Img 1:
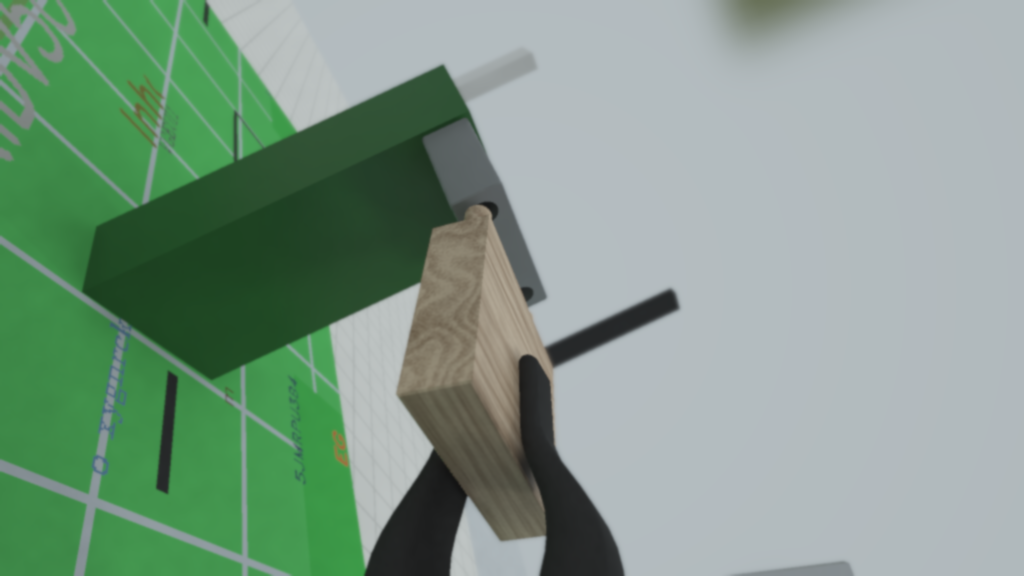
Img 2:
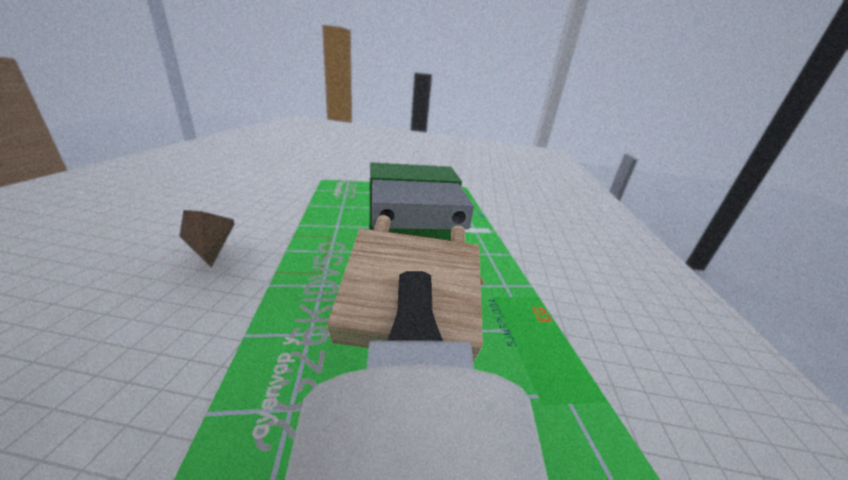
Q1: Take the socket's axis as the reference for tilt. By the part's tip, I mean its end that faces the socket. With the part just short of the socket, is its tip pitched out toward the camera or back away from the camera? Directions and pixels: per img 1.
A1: Back away from the camera

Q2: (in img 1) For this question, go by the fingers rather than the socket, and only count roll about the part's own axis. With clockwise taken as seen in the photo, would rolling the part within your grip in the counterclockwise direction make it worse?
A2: No

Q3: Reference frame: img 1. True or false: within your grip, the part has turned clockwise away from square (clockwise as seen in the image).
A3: True

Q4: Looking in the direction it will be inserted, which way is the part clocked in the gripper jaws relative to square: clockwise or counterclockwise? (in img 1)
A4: Clockwise

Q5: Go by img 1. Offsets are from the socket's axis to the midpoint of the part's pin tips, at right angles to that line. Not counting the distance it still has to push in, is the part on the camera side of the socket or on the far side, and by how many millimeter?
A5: On the camera side, 2 mm.

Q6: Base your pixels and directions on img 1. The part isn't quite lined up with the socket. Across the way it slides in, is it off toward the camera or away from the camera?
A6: toward

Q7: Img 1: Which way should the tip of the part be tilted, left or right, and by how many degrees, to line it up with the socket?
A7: Left, 17 degrees

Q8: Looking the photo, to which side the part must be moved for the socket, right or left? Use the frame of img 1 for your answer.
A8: Right

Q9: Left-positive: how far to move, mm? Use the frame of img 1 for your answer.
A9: -2 mm
